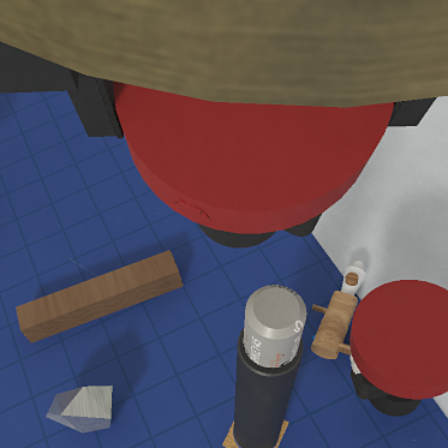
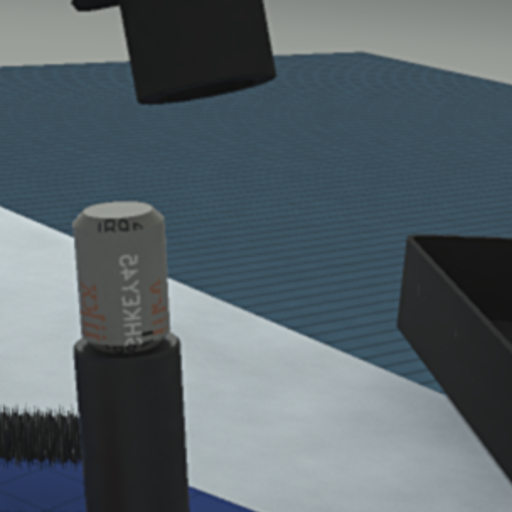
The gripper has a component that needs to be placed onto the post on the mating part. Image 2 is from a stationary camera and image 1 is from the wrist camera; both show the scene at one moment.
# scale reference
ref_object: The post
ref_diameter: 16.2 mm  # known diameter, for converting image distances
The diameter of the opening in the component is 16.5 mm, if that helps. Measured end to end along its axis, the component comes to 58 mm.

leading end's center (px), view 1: (239, 203)
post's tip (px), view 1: (276, 308)
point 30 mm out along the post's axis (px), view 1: (286, 247)
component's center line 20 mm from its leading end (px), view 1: (242, 171)
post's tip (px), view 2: (117, 209)
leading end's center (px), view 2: (207, 90)
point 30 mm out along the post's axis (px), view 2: (106, 35)
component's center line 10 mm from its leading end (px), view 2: (196, 29)
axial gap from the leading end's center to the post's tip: 21.9 mm
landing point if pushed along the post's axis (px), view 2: (213, 221)
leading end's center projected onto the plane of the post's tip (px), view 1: (237, 250)
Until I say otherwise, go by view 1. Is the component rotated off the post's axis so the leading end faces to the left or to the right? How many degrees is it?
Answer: 2.5° left
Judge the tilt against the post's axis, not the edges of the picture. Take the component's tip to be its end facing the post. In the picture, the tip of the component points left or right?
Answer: left
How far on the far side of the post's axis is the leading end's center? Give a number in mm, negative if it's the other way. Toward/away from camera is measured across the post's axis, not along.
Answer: 16.9
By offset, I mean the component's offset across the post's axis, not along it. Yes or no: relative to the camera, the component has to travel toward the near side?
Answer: Yes
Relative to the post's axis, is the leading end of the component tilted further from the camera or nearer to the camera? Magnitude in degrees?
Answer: 16.9° further
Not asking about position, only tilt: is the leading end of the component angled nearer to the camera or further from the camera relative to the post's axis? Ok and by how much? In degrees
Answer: 16.9° further
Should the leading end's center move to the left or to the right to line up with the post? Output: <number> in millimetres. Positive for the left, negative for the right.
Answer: -11.8
